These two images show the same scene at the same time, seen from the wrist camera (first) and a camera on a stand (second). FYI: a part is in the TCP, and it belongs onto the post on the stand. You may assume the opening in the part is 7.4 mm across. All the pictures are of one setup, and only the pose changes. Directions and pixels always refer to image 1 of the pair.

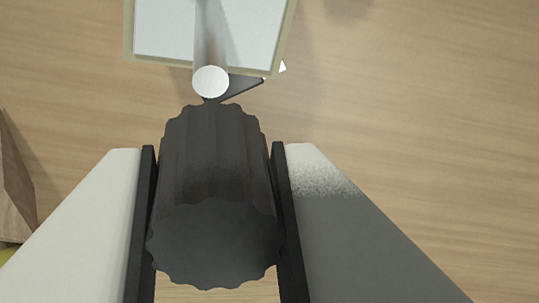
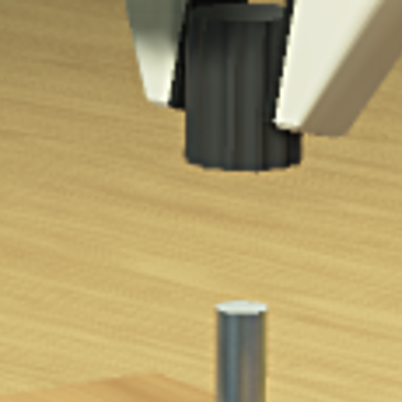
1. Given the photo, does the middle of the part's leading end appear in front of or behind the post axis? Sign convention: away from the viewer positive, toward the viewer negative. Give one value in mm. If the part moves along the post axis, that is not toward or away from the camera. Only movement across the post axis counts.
0.0

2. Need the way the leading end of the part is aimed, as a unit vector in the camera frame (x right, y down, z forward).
[-0.05, -0.55, 0.83]

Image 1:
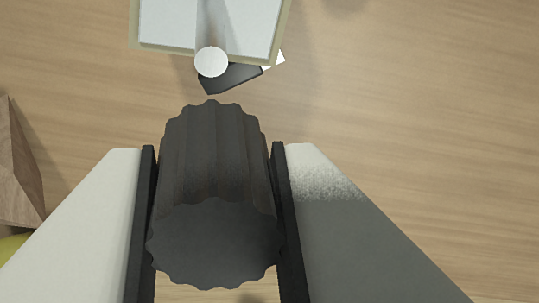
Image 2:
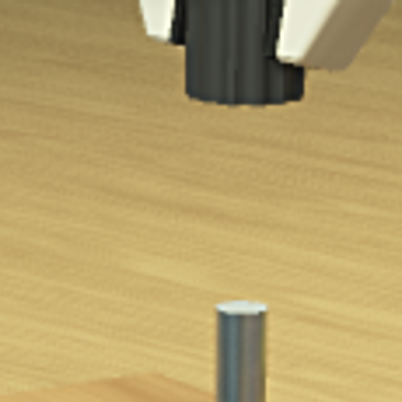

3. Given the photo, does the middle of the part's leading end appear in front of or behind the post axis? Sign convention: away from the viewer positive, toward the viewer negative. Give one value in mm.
0.0

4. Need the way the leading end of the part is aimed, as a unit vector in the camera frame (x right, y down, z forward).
[-0.05, -0.55, 0.83]

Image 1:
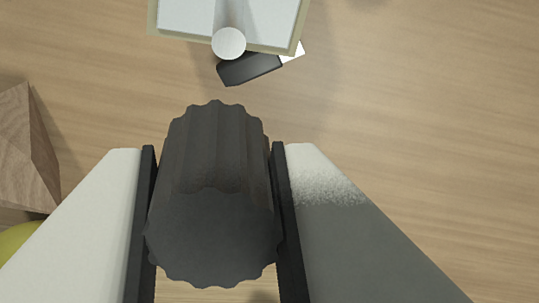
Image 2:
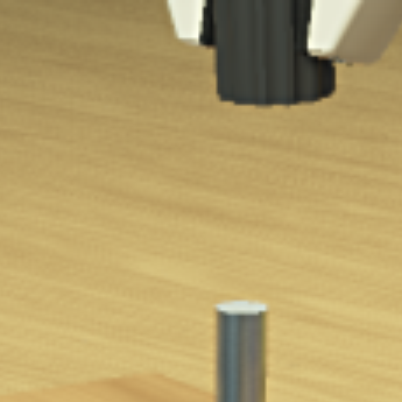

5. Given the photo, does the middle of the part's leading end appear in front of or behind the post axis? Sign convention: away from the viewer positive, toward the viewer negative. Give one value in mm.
+4.4

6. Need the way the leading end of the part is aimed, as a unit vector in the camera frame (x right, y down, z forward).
[0.00, -0.50, 0.87]
